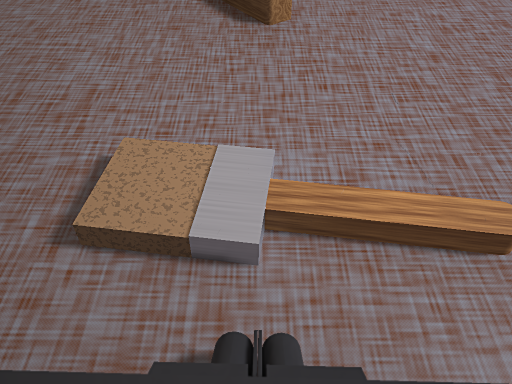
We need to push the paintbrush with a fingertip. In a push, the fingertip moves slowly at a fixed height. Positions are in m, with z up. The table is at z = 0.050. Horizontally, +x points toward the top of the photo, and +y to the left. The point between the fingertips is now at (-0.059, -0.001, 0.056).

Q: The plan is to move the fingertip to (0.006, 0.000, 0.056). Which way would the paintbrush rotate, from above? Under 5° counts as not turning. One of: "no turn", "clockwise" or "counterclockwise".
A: no turn

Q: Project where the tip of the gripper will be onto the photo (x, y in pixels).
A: (254, 204)

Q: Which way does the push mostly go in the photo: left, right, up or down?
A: up
